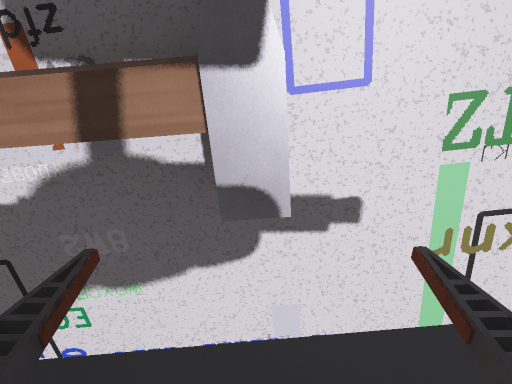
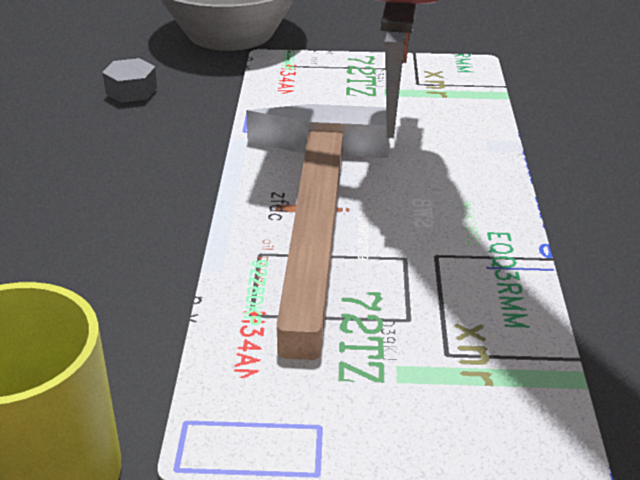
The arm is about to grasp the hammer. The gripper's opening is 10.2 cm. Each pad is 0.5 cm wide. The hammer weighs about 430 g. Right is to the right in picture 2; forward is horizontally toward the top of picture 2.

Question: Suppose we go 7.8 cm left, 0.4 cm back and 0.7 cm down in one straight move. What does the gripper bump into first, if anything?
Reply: Nothing
